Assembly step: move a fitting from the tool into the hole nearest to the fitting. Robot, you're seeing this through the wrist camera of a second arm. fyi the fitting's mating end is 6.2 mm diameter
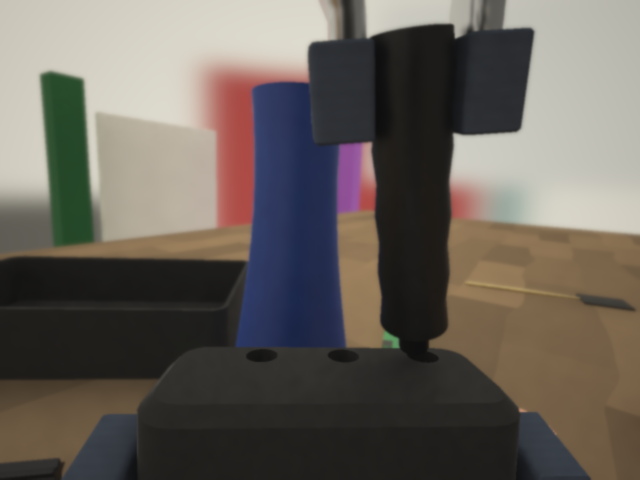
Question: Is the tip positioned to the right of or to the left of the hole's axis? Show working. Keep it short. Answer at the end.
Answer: Tip at (413, 345), hole at (422, 356)
Gap along the axis ≈ 2.8 mm
Pushed straight in, it lands at (413, 358)
Its miss has a component of 9.4 px to the left
Scale that way ≈ 4.87 px/mm
Offset = 9.4 / 4.87 = 1.9 mm
So: left
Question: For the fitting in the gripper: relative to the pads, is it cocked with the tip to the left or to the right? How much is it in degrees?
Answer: 3° right
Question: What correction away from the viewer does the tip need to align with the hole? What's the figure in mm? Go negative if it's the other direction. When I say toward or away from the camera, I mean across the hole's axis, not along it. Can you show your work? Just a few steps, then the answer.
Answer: Tip at (413, 345), hole at (422, 356)
Gap along the axis ≈ 2.8 mm
Pushed straight in, it lands at (413, 358)
Its miss has a component of 4.1 px toward the viewer
Scale that way ≈ 1.81 px/mm
Offset = 4.1 / 1.81 = 2.3 mm
So: +2.3
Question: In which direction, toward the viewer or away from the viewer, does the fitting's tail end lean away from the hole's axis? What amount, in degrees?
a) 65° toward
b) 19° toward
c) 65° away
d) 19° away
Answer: b
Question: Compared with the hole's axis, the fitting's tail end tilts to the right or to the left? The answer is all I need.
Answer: left
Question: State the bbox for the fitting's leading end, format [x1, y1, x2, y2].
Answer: [398, 336, 428, 356]
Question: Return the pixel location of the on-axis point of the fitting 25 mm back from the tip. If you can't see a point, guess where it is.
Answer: (412, 237)
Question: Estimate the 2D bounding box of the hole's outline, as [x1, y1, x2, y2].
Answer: [406, 350, 438, 362]
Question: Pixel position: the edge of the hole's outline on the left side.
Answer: (406, 353)
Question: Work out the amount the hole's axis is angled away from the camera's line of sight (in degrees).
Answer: 69
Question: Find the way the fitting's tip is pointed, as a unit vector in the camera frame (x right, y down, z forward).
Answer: [0.11, 0.92, 0.37]
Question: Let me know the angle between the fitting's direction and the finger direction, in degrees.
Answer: 3
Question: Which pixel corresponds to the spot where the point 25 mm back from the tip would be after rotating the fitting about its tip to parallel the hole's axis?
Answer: (419, 228)
